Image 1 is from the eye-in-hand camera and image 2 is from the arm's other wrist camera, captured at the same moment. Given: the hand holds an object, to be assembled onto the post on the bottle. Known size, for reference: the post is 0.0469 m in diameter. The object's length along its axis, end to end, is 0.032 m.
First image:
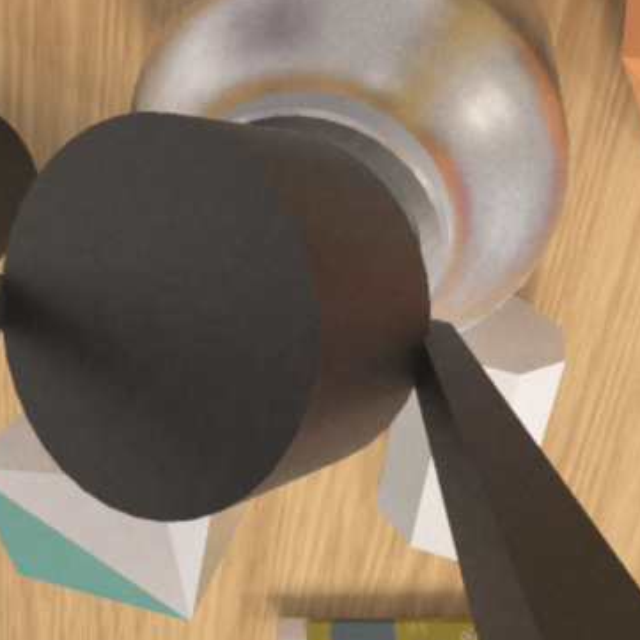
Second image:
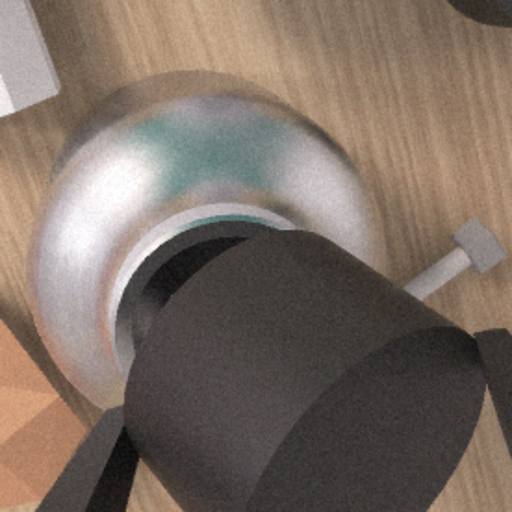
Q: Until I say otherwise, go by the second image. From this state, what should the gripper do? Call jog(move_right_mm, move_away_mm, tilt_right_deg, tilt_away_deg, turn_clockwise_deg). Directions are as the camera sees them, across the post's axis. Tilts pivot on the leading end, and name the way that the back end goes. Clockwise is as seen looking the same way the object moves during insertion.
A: jog(-1.8, 1.2, -22, -22, 0)
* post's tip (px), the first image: [301, 241]
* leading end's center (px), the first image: [269, 295]
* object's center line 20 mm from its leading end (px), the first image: [193, 304]
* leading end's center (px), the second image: [248, 356]
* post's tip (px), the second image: [229, 329]
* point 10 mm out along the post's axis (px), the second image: [236, 351]
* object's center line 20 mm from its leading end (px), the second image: [321, 424]
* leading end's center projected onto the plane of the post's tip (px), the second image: [235, 321]
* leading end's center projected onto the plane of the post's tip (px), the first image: [289, 245]
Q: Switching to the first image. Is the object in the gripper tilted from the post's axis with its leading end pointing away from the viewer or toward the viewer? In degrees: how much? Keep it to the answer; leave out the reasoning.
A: away, 16.9 degrees
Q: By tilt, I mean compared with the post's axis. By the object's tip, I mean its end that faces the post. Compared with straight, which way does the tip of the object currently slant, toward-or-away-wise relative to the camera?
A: Away from the camera
